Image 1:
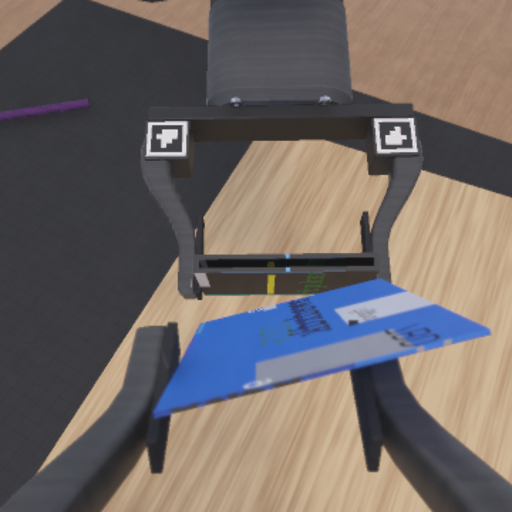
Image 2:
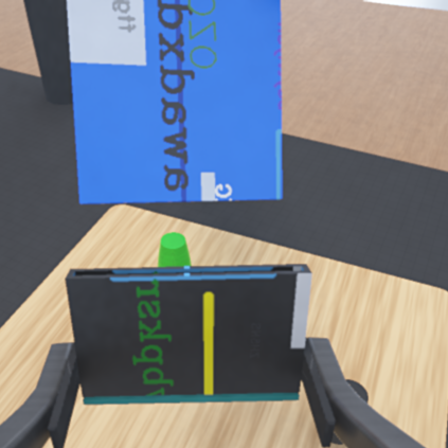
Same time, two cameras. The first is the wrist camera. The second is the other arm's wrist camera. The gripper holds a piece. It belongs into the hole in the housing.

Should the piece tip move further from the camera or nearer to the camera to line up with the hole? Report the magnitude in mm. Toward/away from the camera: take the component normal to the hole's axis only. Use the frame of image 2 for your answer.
nearer, 15 mm
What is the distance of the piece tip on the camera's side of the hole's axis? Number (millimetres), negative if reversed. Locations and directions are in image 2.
-15
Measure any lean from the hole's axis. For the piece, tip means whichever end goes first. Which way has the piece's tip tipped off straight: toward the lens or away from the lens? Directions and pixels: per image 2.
Toward the lens, by 18°.
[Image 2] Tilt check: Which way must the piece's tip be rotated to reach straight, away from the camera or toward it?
The tip must be rotated 18° away from the camera.
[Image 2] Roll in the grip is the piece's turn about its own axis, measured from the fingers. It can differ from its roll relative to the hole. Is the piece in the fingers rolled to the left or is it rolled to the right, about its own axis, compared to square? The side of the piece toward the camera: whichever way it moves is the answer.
right
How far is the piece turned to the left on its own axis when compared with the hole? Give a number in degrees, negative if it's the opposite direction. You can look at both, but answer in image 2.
-13
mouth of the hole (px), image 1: x=286, y=262
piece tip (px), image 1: x=290, y=302
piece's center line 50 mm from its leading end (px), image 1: x=303, y=332
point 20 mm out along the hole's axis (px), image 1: x=289, y=245
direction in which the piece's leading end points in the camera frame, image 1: [0.00, -0.06, 1.00]
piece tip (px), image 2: x=185, y=201
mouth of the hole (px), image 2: x=188, y=270
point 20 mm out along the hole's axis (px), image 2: x=186, y=189
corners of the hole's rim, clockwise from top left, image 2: x=74, y=271, x=301, y=266, x=304, y=270, x=72, y=275
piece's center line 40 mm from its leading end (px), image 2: x=180, y=39
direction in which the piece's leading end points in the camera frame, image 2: [0.03, 0.99, 0.13]
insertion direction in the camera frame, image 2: [0.02, 0.90, 0.43]
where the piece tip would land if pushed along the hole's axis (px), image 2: x=186, y=248
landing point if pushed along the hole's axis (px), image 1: x=288, y=309
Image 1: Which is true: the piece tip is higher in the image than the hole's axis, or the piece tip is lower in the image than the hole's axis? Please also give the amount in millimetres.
lower, 15 mm
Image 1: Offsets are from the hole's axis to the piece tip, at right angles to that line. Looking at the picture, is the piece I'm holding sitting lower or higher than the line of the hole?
lower
